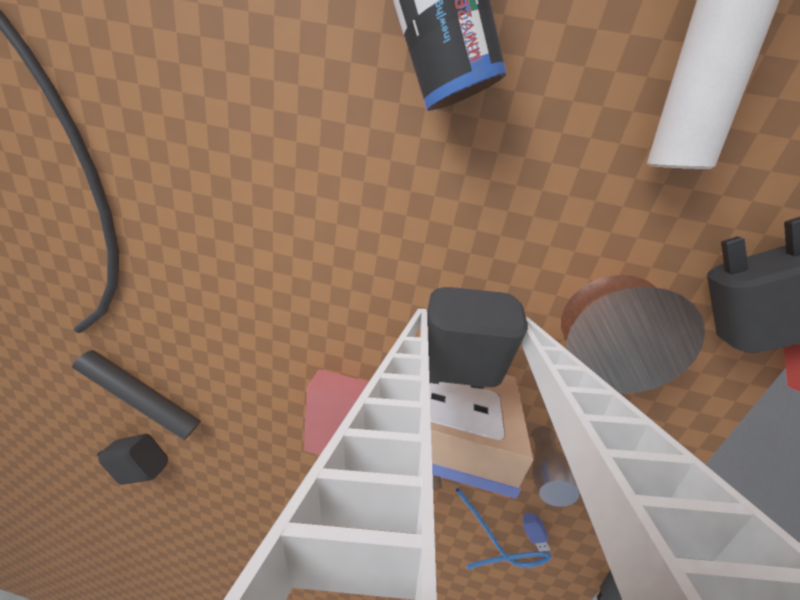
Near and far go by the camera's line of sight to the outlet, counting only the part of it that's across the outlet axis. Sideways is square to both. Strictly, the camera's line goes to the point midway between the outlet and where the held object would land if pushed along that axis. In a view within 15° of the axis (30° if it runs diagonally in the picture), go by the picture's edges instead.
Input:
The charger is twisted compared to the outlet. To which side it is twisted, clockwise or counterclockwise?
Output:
Counterclockwise

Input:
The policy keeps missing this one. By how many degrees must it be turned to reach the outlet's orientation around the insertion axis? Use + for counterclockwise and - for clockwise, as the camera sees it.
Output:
-8°

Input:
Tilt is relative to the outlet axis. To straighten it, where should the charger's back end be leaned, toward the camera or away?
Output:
It should be leaned away from the camera.

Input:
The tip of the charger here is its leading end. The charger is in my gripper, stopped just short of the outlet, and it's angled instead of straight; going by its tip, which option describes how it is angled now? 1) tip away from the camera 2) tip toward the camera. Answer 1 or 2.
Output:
1

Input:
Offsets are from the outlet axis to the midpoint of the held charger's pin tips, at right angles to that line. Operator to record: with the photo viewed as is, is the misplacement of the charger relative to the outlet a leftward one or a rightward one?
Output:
Leftward
